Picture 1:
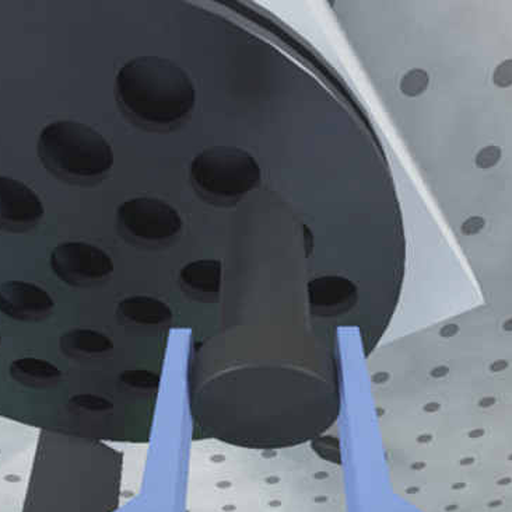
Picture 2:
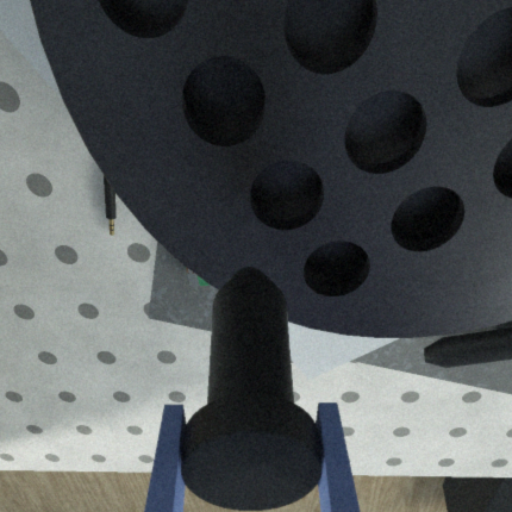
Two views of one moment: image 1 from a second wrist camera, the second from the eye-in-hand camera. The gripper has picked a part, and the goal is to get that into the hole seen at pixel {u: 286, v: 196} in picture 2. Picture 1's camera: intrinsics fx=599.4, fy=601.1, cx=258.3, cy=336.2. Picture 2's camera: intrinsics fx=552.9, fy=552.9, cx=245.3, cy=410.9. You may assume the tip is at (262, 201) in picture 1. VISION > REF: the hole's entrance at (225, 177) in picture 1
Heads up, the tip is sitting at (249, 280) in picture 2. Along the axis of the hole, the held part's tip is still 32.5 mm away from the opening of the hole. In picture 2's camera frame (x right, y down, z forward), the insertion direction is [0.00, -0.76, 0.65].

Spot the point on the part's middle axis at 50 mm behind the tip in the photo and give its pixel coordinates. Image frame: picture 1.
(264, 314)

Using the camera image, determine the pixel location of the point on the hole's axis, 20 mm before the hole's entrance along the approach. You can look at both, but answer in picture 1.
(223, 210)

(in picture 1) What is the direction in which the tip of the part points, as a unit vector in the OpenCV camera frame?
[0.00, -0.76, 0.66]

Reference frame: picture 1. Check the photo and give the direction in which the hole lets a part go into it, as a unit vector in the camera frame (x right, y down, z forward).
[0.00, -0.76, 0.66]

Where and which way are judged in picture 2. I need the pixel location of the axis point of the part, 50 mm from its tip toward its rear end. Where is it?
(250, 385)

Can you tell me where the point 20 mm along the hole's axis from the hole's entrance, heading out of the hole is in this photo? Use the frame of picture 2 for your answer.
(289, 226)

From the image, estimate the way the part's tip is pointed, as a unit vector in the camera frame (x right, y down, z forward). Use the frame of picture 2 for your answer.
[0.00, -0.76, 0.65]

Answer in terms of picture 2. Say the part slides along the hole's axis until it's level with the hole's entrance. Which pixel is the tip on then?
(248, 229)

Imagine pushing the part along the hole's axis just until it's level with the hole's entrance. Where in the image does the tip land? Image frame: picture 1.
(262, 145)

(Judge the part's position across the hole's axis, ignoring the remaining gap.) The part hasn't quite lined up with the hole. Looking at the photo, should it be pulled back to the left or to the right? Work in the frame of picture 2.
It should be pulled back to the right.

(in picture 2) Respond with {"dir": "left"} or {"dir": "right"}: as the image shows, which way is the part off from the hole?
{"dir": "left"}

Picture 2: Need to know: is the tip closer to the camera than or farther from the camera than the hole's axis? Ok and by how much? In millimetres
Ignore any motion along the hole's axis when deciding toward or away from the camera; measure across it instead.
Farther, 12.3 mm

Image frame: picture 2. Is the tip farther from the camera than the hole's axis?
Yes

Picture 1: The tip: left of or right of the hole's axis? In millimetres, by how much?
Right, 13.3 mm
